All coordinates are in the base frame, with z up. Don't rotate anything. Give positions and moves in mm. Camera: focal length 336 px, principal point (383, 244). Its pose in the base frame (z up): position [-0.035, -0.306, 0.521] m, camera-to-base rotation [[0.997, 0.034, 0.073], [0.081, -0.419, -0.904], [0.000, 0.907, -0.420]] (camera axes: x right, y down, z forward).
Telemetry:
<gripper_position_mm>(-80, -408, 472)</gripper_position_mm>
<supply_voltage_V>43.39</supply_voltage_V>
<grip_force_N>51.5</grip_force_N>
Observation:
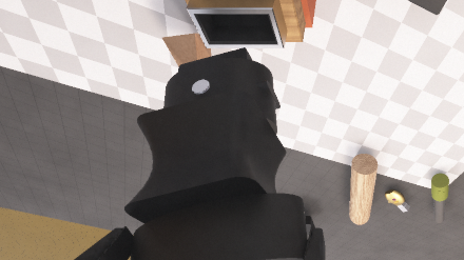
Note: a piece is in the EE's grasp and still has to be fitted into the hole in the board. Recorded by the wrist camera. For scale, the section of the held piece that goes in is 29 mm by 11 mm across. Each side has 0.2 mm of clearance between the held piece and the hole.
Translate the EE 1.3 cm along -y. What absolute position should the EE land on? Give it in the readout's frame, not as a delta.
(-80, -421, 472)
